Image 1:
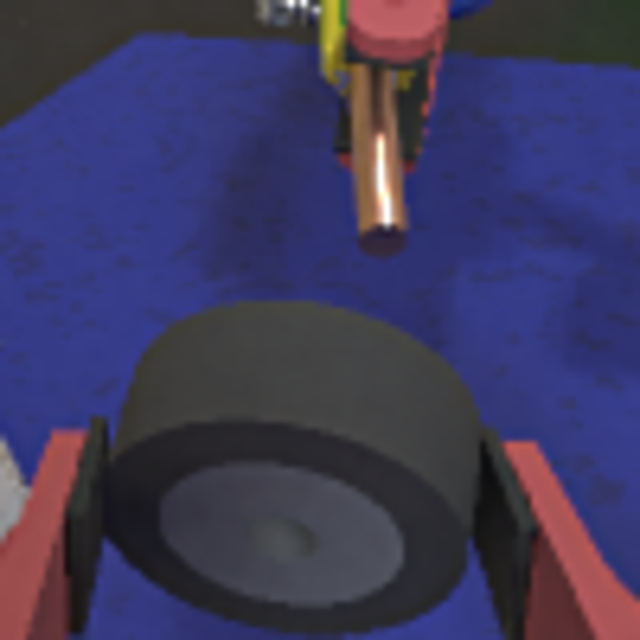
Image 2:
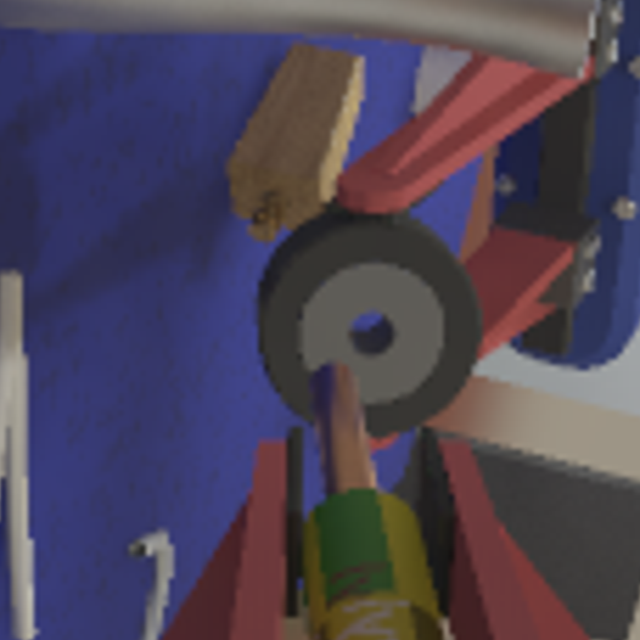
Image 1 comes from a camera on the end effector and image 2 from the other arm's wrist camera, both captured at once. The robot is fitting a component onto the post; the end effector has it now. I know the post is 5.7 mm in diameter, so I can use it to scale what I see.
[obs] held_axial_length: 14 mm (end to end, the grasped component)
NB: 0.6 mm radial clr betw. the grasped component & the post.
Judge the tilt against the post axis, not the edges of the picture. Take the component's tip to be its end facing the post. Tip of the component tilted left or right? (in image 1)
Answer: Right
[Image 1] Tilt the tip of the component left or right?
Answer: Left
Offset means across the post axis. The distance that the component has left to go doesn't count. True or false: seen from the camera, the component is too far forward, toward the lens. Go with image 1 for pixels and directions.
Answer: True
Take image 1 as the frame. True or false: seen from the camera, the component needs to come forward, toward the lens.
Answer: False
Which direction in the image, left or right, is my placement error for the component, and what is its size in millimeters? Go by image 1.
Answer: Left, 8.9 mm
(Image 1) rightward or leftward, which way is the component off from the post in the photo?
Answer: leftward
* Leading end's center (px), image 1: (306, 415)
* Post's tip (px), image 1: (383, 241)
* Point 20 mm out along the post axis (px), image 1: (392, 376)
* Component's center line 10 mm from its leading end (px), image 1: (288, 500)
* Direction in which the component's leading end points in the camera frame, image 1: [0.21, -0.70, 0.68]
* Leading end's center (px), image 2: (372, 334)
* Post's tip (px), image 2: (332, 382)
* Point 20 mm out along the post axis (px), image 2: (320, 311)
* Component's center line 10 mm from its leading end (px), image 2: (364, 315)
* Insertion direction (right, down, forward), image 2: [0.04, 0.40, -0.91]
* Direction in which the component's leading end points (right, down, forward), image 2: [0.03, 0.24, -0.97]
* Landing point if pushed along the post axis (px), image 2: (400, 449)
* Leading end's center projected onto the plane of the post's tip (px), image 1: (301, 182)
